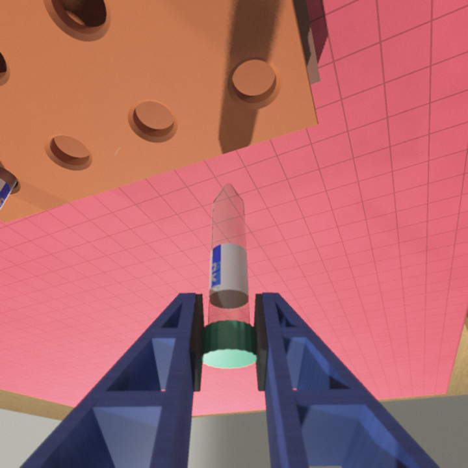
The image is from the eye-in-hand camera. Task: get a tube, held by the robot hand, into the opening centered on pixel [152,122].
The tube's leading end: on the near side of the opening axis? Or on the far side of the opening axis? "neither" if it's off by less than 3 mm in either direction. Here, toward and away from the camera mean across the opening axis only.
Far side
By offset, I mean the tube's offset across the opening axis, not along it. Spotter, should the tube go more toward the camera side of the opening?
Yes
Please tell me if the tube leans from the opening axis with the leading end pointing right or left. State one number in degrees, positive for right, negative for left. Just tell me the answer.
0
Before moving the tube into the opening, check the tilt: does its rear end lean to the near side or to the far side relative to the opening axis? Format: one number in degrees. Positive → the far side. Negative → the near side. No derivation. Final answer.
-1
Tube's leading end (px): (228, 185)
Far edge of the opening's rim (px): (153, 139)
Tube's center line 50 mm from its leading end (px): (228, 293)
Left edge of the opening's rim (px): (132, 118)
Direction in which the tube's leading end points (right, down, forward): [-0.01, -0.77, 0.63]
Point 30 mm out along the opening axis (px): (137, 180)
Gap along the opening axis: 4.7 mm
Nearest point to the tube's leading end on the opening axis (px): (150, 130)
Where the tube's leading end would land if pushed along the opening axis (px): (228, 178)
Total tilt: 1°
